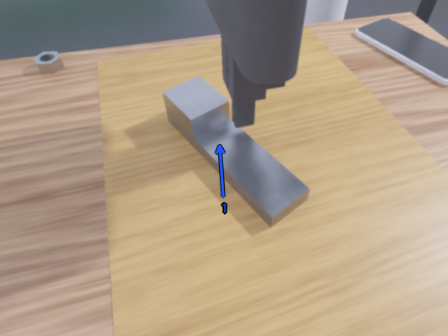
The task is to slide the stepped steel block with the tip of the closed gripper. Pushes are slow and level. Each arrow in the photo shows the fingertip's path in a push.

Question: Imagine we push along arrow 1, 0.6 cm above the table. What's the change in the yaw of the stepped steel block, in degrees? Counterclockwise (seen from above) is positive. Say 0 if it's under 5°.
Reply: 18
